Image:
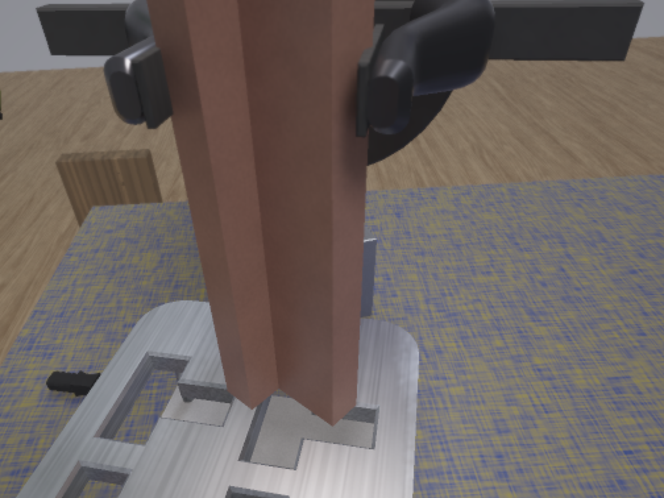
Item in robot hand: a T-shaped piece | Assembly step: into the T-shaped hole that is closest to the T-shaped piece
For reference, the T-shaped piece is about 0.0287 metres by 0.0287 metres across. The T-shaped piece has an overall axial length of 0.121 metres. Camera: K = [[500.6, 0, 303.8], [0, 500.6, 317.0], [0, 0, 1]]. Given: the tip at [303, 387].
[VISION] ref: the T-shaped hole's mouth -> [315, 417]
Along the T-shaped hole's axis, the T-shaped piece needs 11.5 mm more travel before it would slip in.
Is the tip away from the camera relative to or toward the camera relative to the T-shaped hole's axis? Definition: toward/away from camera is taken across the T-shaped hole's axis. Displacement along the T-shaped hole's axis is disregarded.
away
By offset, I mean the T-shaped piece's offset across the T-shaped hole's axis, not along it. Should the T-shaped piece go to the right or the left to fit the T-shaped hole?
It should go to the right.
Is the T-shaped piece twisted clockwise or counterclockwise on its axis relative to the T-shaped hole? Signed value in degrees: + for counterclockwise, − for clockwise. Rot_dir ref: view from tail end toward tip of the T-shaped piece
-31
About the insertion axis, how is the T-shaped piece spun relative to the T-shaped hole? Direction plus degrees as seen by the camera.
CW 31°
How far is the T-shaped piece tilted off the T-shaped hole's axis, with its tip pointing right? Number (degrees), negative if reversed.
0
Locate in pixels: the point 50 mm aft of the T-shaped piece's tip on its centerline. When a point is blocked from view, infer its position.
[293, 221]
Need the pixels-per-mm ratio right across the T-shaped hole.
3.6
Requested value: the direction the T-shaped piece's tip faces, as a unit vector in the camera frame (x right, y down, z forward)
[0.04, 0.76, 0.65]
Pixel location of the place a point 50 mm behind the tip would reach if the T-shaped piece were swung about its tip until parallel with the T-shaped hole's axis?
[293, 221]
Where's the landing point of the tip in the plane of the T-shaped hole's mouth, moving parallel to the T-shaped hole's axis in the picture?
[304, 414]
